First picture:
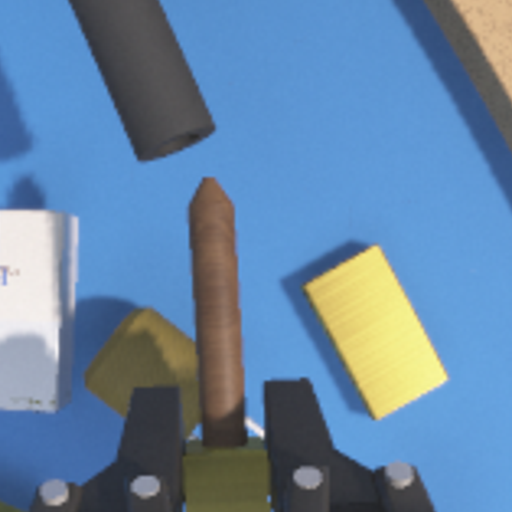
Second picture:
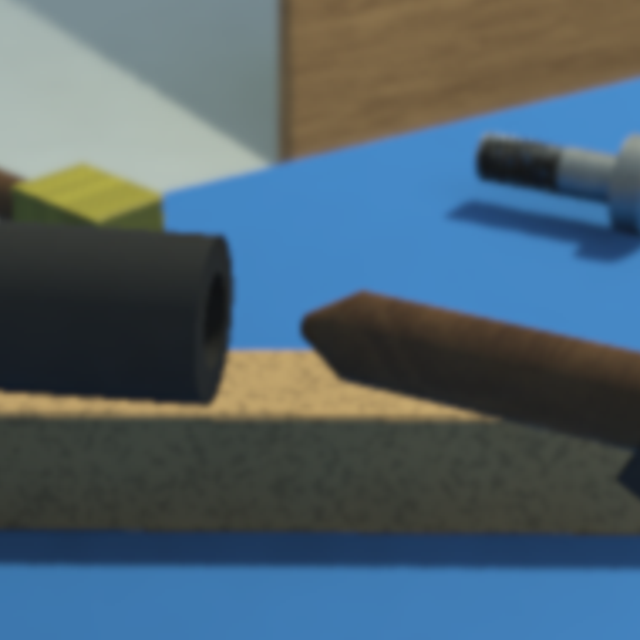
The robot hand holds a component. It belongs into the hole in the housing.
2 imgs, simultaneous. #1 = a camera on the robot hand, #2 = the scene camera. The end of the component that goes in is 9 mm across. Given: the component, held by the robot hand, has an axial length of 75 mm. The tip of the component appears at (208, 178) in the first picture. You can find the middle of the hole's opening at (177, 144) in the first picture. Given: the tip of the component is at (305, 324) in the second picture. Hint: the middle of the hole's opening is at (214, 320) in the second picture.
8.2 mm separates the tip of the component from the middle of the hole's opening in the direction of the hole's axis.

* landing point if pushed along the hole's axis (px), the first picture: (192, 139)
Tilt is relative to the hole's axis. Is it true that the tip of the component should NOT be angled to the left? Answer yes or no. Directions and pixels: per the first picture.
no
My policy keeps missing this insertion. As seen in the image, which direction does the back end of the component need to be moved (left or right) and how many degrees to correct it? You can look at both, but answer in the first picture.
Right, 19 degrees
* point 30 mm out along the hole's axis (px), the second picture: (525, 340)
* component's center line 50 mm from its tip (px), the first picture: (224, 435)
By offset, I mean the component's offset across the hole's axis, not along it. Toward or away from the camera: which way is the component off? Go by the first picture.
Away from the camera
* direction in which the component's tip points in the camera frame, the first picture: [-0.07, -0.99, -0.14]
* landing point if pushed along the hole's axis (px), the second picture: (222, 319)
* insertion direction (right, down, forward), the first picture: [-0.38, -0.92, -0.10]
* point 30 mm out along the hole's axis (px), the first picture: (237, 288)
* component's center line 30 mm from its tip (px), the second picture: (589, 390)
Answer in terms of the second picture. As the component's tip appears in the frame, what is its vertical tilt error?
Tip tilted up
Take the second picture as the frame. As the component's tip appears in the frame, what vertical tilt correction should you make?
Tip tilted down
